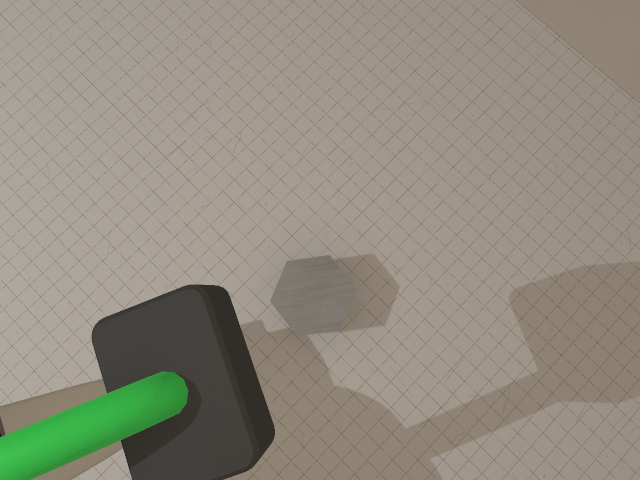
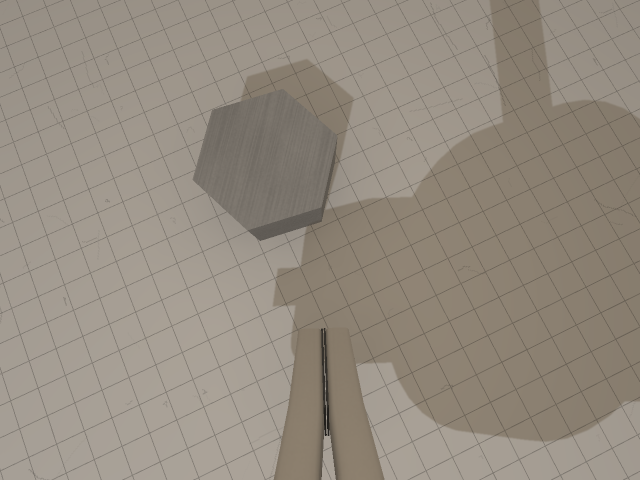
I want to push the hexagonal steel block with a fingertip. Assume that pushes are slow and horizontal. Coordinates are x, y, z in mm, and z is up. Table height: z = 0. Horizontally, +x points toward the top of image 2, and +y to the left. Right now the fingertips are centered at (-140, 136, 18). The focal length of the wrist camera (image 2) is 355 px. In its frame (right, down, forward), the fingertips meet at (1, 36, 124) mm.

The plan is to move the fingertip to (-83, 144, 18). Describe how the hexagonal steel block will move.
It slides, and turns counterclockwise by about 10° (seen from above).

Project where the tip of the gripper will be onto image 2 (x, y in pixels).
(303, 186)

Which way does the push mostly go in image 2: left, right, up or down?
up

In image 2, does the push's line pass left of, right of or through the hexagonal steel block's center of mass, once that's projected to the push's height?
Right of it
